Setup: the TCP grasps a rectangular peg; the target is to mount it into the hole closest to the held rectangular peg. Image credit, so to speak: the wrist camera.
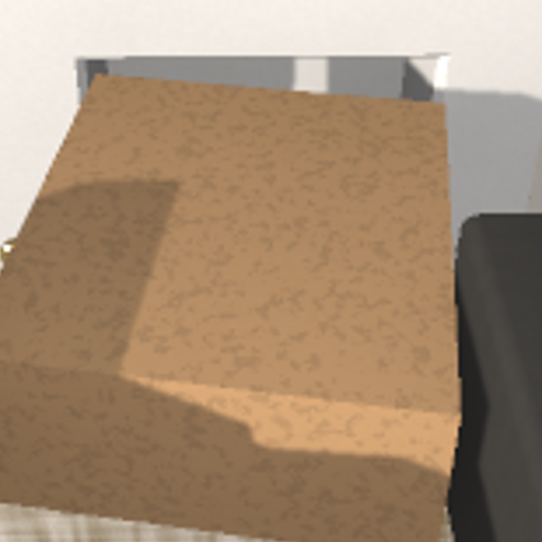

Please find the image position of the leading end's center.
(264, 153)
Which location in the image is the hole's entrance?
(260, 129)
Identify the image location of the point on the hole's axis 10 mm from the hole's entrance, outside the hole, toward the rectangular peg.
(263, 186)
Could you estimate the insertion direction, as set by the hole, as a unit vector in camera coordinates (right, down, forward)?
[0.00, -0.57, 0.82]
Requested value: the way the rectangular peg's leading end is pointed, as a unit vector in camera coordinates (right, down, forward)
[0.15, -0.51, 0.85]
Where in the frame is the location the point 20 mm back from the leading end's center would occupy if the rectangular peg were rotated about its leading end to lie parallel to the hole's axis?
(271, 284)
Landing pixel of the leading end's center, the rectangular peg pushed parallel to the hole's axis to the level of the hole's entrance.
(263, 129)
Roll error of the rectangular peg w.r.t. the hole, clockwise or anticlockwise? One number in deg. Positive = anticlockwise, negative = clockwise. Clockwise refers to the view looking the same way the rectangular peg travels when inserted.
0
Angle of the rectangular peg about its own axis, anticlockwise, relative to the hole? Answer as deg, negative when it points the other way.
0
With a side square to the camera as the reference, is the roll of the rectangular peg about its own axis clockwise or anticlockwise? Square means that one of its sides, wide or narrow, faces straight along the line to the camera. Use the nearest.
anticlockwise
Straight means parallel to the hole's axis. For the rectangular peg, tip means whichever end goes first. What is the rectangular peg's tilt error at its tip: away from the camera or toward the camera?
The tip is off by 4° away from the camera.
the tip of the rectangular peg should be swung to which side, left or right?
left
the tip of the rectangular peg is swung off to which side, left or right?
right
